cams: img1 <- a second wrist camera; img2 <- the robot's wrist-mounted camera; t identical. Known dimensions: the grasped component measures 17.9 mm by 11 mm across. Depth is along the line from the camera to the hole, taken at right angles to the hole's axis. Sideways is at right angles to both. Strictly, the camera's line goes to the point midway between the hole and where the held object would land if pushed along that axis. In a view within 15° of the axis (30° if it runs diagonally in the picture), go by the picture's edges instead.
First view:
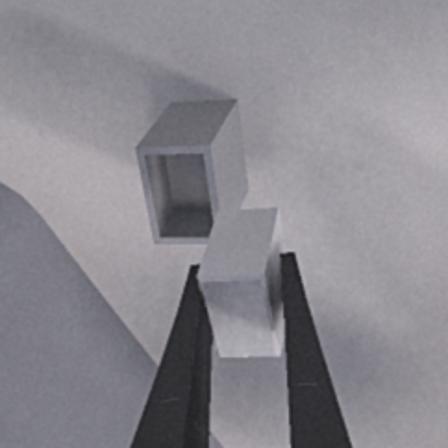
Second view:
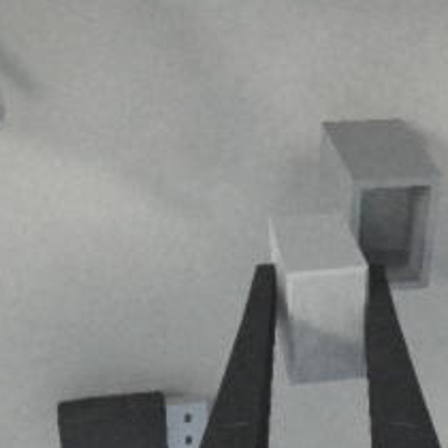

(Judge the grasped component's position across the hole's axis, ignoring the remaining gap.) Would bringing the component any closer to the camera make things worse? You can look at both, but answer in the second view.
Yes

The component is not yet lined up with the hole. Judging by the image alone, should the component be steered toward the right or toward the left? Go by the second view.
Toward the right

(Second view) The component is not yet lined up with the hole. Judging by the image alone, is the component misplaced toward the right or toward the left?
Toward the left

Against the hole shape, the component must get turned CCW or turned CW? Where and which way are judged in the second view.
CW

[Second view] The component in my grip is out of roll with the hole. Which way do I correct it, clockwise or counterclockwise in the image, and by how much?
Clockwise, by 2.4°.

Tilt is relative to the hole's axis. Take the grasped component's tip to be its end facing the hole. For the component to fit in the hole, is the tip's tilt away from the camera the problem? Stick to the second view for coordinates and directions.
Yes

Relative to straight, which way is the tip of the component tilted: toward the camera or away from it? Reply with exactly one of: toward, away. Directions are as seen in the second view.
away
